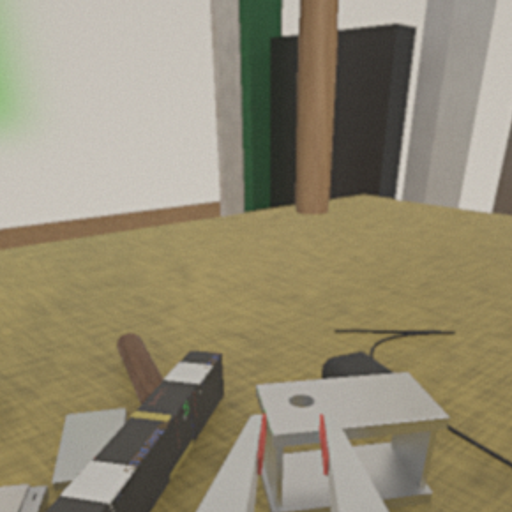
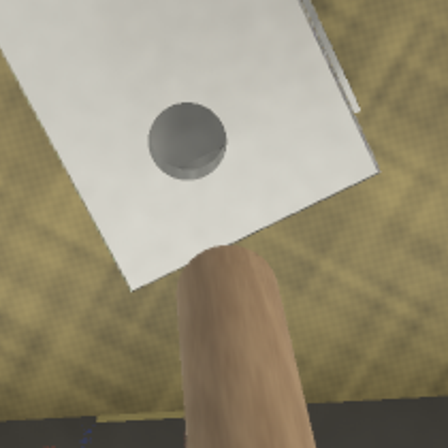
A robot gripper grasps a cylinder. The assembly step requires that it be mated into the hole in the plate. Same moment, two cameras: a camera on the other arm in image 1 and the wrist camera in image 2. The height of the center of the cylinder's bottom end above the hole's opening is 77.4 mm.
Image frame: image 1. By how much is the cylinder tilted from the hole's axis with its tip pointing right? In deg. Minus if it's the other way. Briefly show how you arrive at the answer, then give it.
Tip at (312,211)
50 mm back along its center line: (318,23)
If it were straight, that would be at (319,24)
The difference has a component of 1.2 px left
At about 3.51 px/mm, that's 1.2 / 3.51 = 0.3 mm
Its tail end leans asin(0.3 / 50) = 0° that way
=> 0
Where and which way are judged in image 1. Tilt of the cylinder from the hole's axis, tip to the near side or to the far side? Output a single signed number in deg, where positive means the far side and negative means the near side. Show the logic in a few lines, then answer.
If it were straight, the cylinder would be seen about 81° from end-on
It's seen about 79° from end-on
Its tail end leans 81 - 79 = 2° to the near side, so its tip points to the far side
=> 2
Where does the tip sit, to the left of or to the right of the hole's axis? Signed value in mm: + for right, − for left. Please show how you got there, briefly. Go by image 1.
Tip at (312,211), hole at (301,400)
Gap along the axis ≈ 77.4 mm
Pushed straight in, it lands at (304,407)
Its miss has a component of 2.8 px right
Scale that way ≈ 2.34 px/mm
Offset = 2.8 / 2.34 = 1.2 mm
=> 1.2
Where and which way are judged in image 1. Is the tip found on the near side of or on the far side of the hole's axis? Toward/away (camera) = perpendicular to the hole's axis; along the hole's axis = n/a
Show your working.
Image 1: tip at (312,211), hole at (301,400)
Image 2: tip at (227,294), hole at (187,141)
Let g be the gap along the axis, d the offset away from image 1's camera, and s the offset to the right in image 1
s ≈ 1.2 mm
In image 1 it looks 64.6 mm out along the axis: 0.87 g + 0.49 d = 64.6
In image 2 it looks 5.1 mm across the axis (right is positive): -0.97 d - 0.26 s = 5.1
Solving: g = 77.4 mm, d = -5.6 mm
=> near side
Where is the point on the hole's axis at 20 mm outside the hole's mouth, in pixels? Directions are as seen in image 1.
(303,358)
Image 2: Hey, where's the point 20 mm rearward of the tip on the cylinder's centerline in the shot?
(237,359)
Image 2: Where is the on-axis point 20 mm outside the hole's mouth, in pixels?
(185,177)
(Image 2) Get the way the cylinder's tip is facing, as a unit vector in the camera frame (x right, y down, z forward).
[-0.05, -0.44, 0.90]
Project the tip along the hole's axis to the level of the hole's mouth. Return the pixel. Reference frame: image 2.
(223,126)
